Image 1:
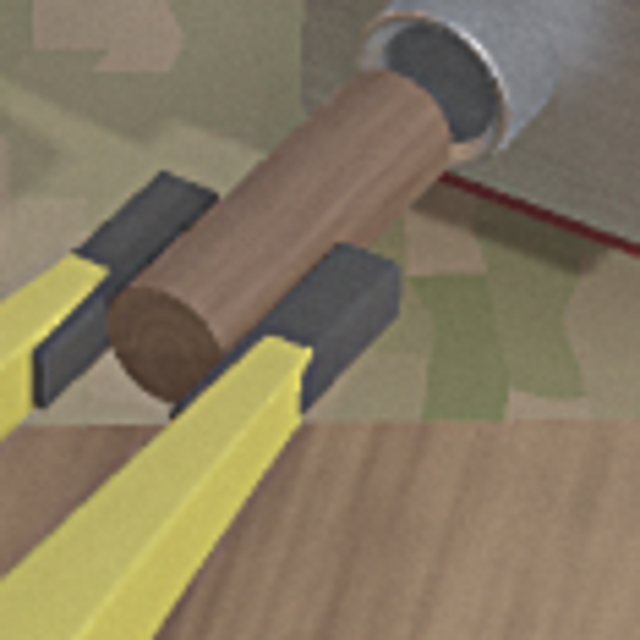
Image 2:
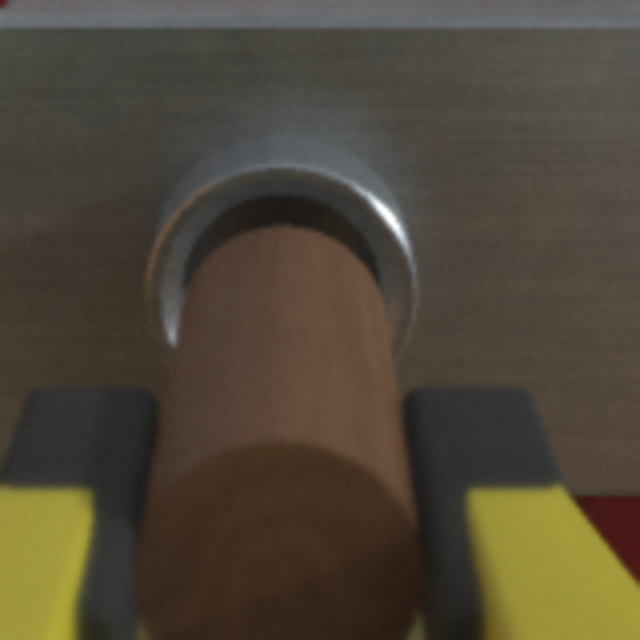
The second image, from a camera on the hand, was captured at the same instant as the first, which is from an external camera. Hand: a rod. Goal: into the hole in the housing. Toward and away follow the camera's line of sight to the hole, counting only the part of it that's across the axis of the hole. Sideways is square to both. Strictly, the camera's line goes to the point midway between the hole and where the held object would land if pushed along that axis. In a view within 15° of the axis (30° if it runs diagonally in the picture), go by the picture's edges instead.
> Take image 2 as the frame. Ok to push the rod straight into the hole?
Yes. It's lined up and straight, so slide it straight in.
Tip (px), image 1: (394, 127)
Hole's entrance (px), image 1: (430, 91)
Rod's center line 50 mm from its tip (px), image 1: (170, 343)
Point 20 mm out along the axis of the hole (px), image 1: (346, 173)
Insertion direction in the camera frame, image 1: [0.47, -0.45, 0.76]
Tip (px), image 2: (282, 326)
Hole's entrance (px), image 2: (281, 296)
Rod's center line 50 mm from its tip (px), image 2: (278, 571)
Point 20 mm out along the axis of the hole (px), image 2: (281, 368)
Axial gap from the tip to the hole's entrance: 8.7 mm
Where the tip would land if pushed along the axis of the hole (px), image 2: (282, 297)
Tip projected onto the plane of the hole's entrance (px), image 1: (430, 92)

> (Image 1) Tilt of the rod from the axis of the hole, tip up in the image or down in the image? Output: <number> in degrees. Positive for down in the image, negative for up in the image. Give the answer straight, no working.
0
